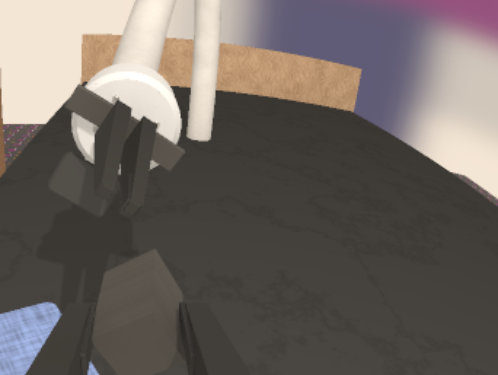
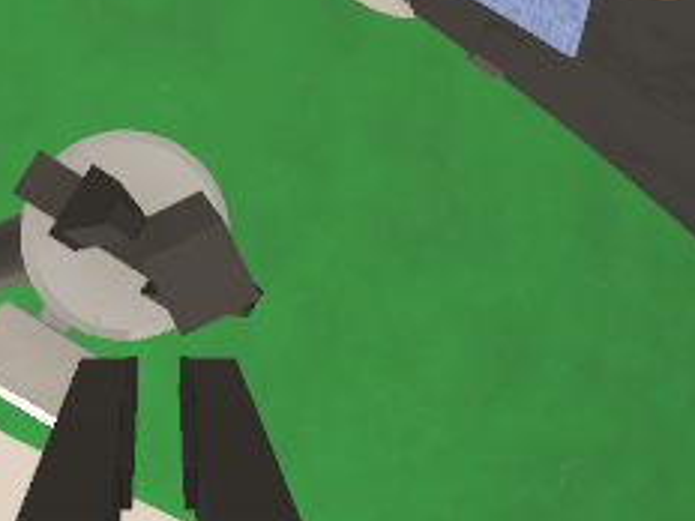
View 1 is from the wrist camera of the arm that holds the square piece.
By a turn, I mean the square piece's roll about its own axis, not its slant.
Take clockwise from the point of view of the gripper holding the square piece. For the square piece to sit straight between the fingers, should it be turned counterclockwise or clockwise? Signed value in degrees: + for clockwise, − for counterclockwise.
+30
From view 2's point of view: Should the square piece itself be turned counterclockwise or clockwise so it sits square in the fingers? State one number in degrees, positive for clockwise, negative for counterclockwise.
-30
